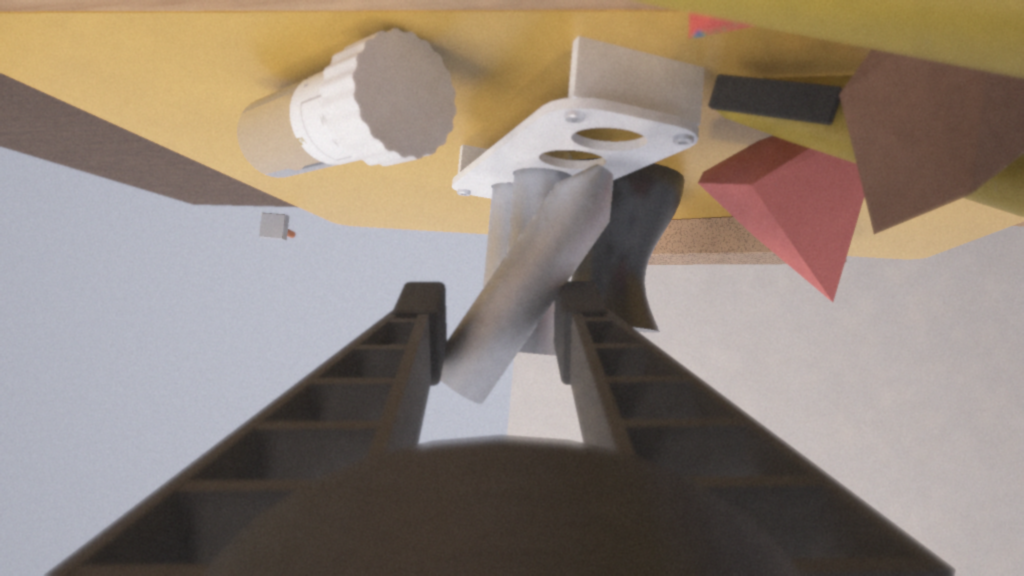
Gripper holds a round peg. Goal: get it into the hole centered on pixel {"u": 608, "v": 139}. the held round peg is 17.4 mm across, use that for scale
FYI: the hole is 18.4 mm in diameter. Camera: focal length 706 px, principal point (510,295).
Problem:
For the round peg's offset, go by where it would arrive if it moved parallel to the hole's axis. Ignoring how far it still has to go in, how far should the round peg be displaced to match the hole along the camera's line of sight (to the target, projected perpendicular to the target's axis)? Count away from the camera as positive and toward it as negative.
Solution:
-14.6 mm

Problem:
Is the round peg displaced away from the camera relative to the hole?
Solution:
Yes

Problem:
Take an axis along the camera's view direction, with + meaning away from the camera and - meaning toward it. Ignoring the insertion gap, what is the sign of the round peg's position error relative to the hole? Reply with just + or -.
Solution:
+

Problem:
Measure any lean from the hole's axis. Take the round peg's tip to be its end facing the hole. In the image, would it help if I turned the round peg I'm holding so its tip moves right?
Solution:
No

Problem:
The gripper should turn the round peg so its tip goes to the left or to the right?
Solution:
So the tip goes to the left.

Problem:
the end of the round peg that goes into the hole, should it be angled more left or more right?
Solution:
left

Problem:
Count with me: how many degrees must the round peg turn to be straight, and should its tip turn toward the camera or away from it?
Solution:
3 degrees, away from the camera.
